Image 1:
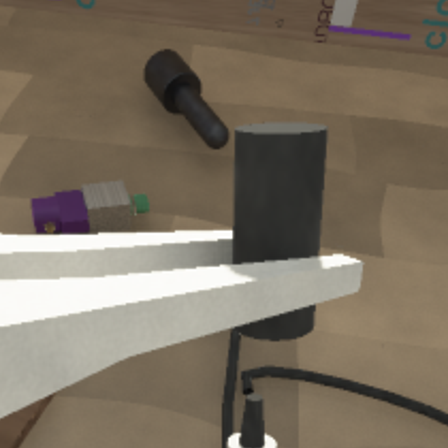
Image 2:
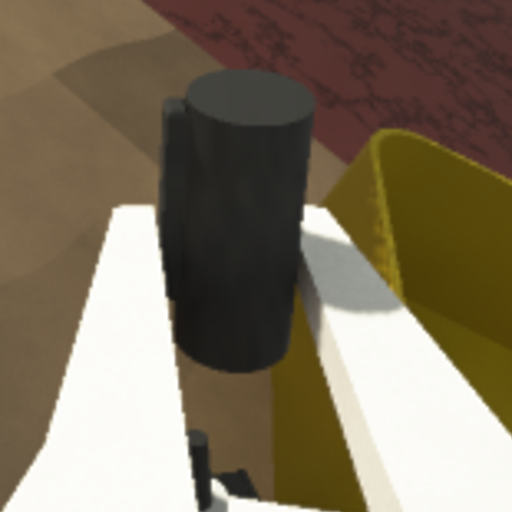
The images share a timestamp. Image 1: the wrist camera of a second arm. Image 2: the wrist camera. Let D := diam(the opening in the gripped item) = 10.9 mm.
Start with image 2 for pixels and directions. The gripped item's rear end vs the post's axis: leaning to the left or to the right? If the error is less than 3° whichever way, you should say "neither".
neither

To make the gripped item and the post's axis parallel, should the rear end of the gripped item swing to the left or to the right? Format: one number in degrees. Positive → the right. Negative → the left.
-1

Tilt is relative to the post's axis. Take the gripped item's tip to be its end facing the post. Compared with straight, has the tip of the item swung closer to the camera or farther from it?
farther

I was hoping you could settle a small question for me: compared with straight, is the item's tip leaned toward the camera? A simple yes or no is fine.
No
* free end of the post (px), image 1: (254, 397)
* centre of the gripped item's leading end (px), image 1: (272, 325)
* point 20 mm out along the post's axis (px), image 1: (260, 292)
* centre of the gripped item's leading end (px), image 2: (230, 335)
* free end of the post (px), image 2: (195, 437)
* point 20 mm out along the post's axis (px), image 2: (202, 302)
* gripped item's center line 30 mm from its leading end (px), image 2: (248, 114)
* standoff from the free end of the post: 15.0 mm
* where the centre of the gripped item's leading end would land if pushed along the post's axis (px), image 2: (224, 436)
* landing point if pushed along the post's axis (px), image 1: (266, 404)

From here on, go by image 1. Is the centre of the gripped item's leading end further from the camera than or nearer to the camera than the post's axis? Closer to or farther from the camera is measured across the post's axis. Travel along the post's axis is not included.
nearer
